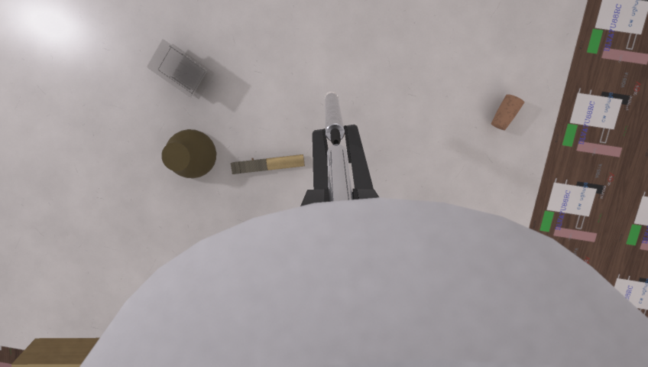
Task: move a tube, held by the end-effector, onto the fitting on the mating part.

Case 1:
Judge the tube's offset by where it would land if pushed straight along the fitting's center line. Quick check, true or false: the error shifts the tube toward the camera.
True

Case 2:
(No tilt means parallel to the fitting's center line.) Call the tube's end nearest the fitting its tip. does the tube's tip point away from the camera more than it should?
no

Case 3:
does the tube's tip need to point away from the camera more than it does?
yes

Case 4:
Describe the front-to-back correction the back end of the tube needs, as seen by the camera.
Leaning toward the camera
